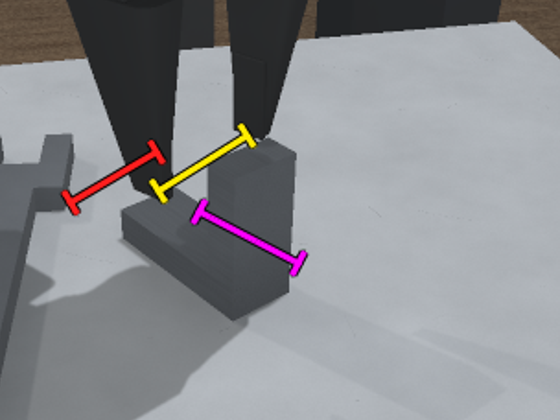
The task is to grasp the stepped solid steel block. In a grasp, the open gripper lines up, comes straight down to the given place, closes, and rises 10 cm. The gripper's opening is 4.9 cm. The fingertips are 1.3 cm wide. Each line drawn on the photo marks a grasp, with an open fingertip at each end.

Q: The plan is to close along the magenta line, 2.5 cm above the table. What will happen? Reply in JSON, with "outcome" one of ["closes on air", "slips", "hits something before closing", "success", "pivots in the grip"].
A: {"outcome": "success"}
